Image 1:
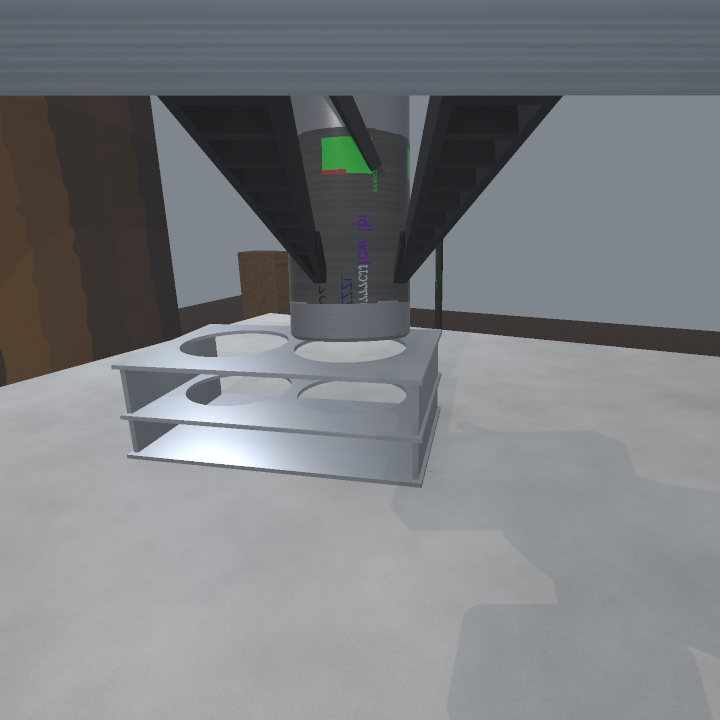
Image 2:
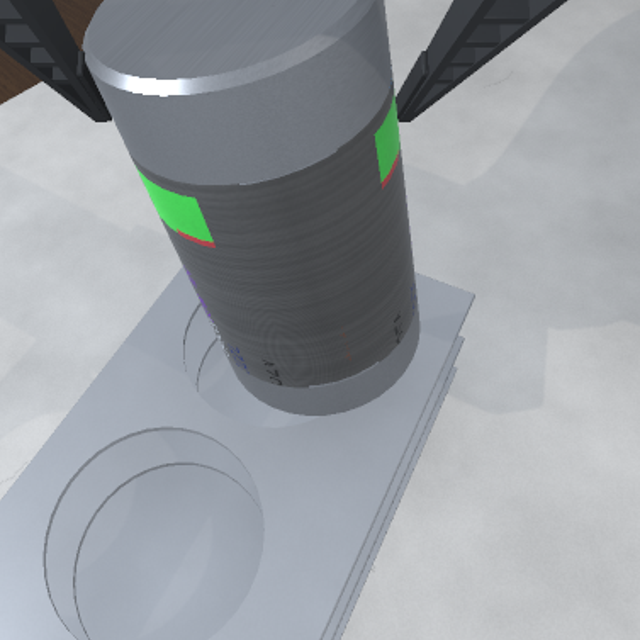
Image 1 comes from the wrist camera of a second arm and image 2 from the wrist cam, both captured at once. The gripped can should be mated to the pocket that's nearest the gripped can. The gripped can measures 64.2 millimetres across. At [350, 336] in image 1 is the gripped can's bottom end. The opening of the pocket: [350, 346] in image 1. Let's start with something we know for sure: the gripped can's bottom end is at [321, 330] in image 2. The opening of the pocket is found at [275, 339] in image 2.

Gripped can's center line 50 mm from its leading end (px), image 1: [348, 242]
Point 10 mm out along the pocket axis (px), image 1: [349, 329]
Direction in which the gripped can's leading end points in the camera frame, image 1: [0.02, 0.99, 0.14]
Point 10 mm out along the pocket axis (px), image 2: [272, 323]
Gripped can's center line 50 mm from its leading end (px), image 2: [292, 229]
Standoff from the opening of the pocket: 10.2 mm
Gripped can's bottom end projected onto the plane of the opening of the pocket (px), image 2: [322, 346]
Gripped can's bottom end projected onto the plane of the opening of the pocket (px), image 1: [351, 354]
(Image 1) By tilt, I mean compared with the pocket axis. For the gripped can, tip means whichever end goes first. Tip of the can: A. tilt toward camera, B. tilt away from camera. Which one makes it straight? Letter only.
B
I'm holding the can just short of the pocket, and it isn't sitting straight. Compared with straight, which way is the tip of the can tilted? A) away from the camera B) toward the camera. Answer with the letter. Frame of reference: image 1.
B
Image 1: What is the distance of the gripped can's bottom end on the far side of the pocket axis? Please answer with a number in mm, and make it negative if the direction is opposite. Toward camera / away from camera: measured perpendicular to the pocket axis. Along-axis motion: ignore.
-16.7
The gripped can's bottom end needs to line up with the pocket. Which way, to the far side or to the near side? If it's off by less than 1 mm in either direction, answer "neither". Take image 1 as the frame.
Far side
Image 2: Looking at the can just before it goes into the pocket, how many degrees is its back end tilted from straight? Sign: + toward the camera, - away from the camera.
-3°
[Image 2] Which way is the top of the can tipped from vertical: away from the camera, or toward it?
away
